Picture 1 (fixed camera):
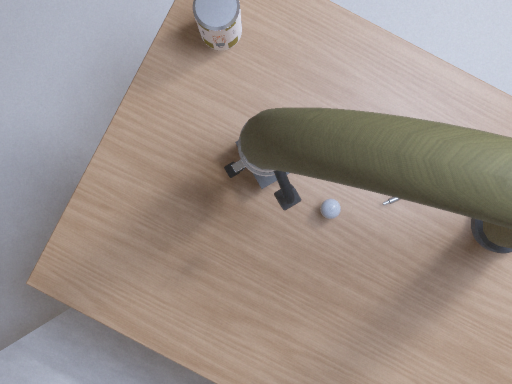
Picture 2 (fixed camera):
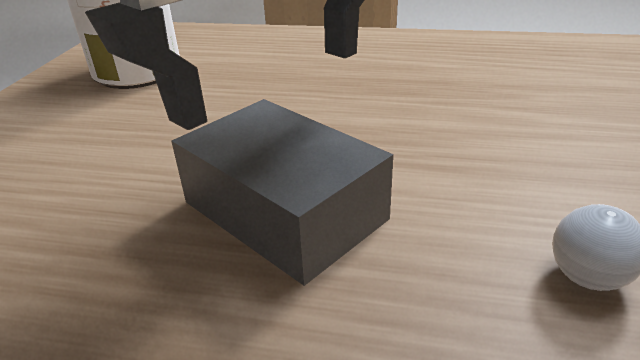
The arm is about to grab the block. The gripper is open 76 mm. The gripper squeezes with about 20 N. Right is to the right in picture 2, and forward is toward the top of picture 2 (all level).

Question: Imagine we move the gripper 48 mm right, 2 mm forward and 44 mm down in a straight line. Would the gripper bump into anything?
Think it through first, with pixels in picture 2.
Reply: Path of the gripper's tip: [273, 82] to [385, 164]
Height above the table: 63 mm to 20 mm
After 43 mm, a finger hits the block at [299, 181].
Answer: Yes.
